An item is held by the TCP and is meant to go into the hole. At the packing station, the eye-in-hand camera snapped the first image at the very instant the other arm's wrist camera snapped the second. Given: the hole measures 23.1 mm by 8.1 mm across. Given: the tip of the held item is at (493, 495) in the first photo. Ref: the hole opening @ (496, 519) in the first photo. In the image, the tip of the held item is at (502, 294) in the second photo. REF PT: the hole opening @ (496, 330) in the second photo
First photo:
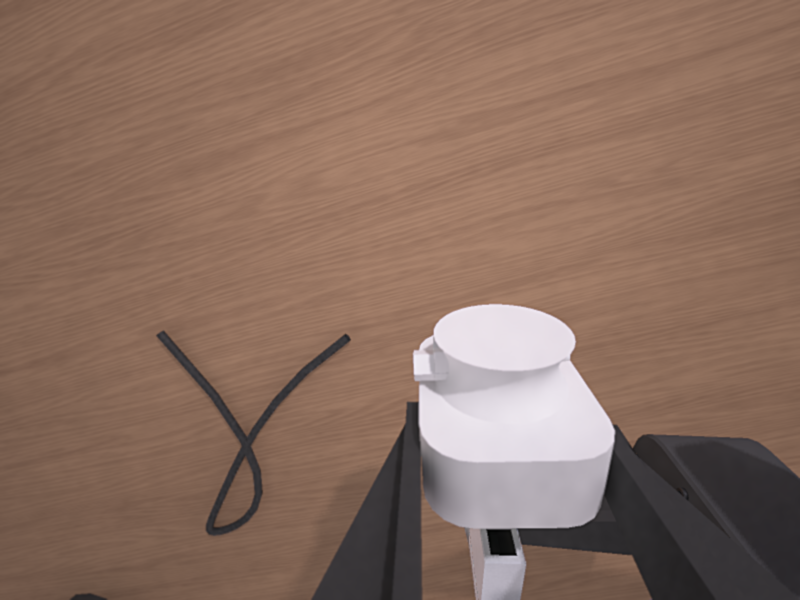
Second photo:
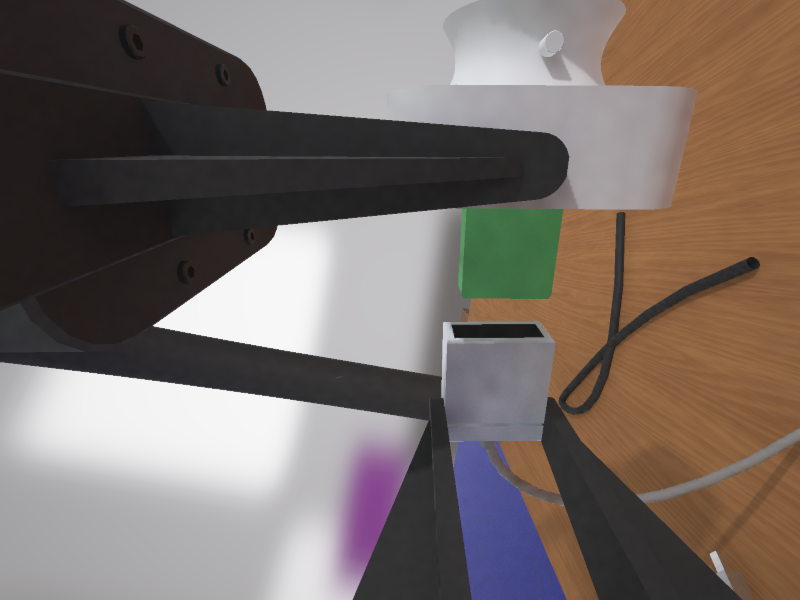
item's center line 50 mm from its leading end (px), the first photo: (500, 362)
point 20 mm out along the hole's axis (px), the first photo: (501, 475)
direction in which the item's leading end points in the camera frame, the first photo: [0.05, 0.92, 0.38]
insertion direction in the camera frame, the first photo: [0.02, 0.91, 0.40]
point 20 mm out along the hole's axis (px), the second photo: (502, 258)
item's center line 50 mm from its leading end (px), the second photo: (523, 75)
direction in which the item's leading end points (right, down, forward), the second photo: [-0.01, 0.94, 0.34]
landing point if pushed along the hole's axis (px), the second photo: (499, 328)
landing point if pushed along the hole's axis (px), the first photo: (491, 516)
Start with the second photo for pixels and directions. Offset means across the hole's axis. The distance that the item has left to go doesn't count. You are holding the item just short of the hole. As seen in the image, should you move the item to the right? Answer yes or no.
No
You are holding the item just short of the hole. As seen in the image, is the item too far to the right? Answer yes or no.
Yes
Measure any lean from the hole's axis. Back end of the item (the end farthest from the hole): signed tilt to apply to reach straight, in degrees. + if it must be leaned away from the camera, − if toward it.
-2°
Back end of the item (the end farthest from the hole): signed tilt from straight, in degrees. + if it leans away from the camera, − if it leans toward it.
2°
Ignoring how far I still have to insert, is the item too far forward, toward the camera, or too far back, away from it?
It's too far back.
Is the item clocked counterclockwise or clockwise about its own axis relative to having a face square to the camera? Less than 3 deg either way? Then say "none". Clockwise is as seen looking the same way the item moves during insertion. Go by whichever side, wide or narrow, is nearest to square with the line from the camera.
counterclockwise
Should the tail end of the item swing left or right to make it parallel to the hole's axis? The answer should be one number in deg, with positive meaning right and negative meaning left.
-1
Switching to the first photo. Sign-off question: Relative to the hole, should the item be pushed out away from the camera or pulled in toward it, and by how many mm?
In toward the camera, 0.8 mm
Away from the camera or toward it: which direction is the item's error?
Away from the camera.
